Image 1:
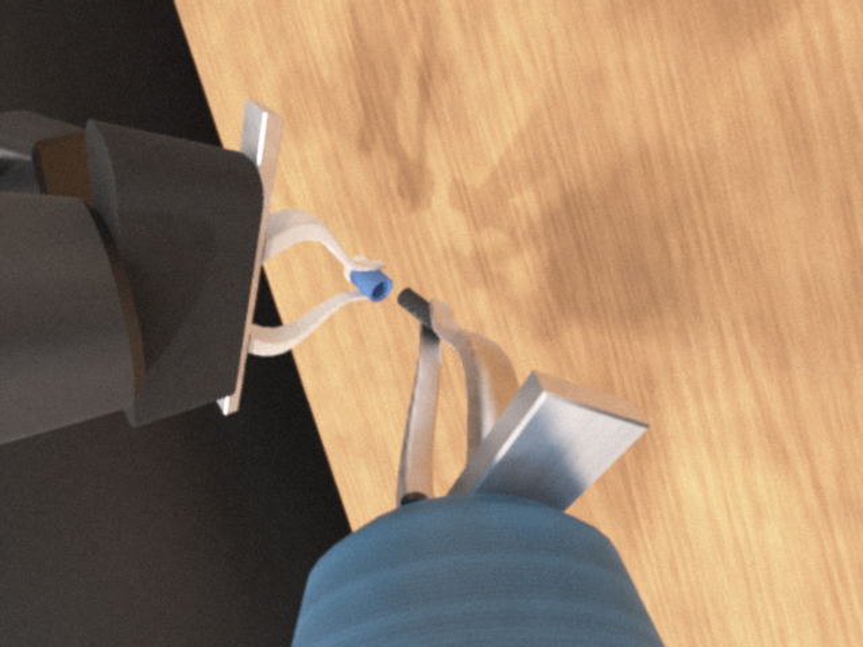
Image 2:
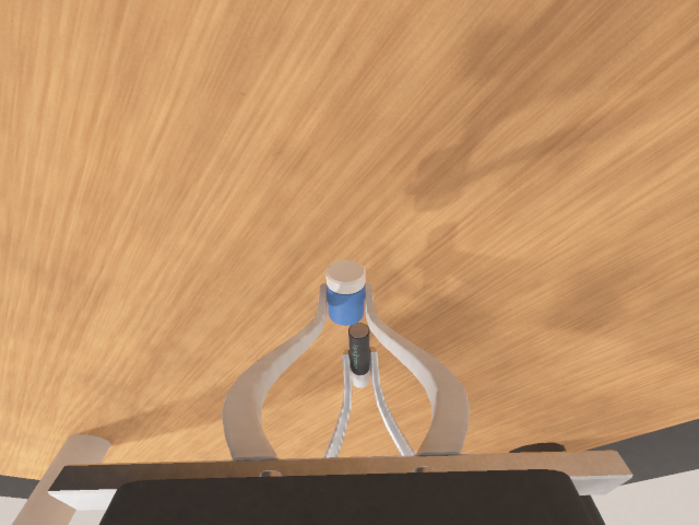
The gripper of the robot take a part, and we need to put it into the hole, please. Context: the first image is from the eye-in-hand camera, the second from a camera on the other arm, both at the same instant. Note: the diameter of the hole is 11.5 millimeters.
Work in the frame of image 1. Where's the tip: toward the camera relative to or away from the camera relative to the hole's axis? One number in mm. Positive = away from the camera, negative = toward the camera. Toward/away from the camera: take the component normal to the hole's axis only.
-2.4

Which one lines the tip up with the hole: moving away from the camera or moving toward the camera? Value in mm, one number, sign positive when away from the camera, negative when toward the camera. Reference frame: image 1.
2.4

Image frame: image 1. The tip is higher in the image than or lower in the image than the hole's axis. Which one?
Higher

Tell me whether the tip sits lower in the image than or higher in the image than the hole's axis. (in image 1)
Higher

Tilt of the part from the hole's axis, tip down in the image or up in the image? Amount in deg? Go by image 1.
Down, 2 deg
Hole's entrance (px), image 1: (381, 290)
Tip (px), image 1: (403, 295)
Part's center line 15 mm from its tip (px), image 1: (424, 311)
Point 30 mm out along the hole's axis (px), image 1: (419, 323)
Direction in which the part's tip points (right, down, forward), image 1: [-0.72, -0.57, 0.40]
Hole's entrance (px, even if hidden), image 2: (346, 312)
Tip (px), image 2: (358, 330)
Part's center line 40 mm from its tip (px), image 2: (360, 376)
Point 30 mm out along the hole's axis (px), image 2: (346, 353)
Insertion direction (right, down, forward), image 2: [0.01, -0.79, -0.61]
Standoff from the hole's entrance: 13.7 mm
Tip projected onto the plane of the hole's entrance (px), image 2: (359, 310)
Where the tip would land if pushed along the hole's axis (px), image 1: (386, 281)

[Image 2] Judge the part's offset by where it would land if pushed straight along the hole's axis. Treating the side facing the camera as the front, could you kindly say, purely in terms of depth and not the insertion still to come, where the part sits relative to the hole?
Behind it
